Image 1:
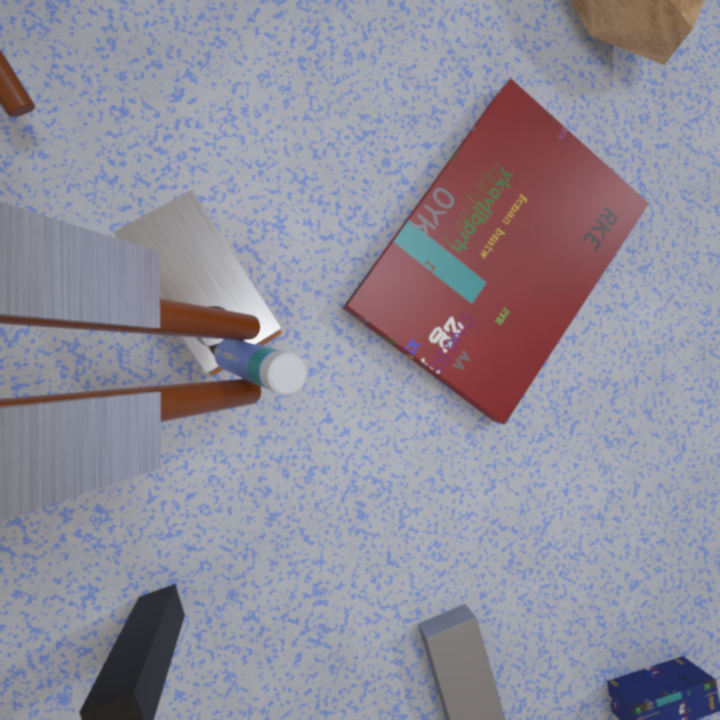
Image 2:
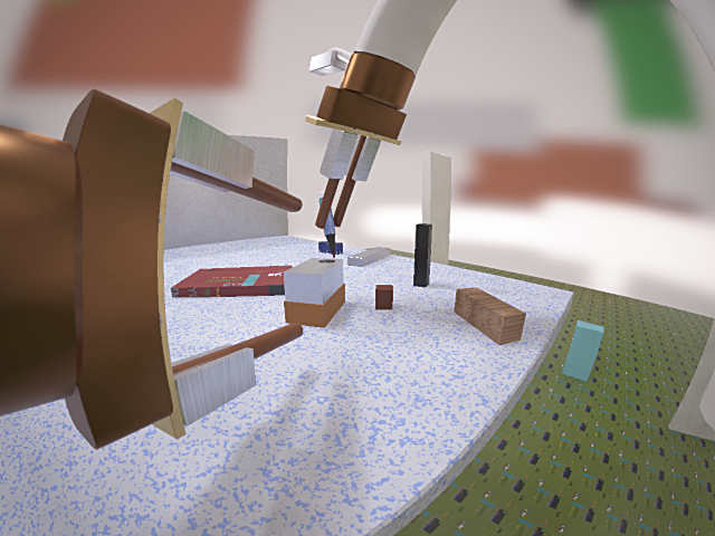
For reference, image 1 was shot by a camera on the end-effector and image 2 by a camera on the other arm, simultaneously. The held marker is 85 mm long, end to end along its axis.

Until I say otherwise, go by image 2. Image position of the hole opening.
(326, 261)
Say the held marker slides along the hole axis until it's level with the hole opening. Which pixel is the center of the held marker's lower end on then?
(334, 260)
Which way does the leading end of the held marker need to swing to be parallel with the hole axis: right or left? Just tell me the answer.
left
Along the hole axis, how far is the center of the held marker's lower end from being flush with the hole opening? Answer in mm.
2.4 mm
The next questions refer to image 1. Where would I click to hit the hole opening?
(214, 326)
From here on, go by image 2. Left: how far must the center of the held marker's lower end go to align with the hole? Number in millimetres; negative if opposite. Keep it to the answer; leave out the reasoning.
8.8
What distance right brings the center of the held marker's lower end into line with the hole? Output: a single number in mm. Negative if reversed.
-8.8
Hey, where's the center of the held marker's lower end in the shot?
(334, 258)
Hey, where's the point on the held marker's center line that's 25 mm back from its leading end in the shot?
(330, 238)
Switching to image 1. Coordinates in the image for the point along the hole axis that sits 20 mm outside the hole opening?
(210, 323)
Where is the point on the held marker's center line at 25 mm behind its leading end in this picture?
(227, 353)
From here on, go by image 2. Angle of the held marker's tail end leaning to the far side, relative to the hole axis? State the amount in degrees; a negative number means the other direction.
23
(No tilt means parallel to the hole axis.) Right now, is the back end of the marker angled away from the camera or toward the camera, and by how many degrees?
Away from the camera, 23 degrees
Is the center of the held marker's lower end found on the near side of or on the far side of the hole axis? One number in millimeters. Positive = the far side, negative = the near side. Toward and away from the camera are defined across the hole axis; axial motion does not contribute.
4.7
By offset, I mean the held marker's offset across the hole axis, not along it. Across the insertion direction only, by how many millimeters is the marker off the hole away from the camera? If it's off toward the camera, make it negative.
+4.7 mm
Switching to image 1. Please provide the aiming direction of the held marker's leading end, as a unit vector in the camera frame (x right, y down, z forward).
[-0.56, -0.13, 0.82]
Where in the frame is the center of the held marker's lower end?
(209, 347)
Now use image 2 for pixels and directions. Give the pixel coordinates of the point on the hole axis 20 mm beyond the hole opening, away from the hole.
(326, 244)
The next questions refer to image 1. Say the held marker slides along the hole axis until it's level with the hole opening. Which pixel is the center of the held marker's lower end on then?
(210, 347)
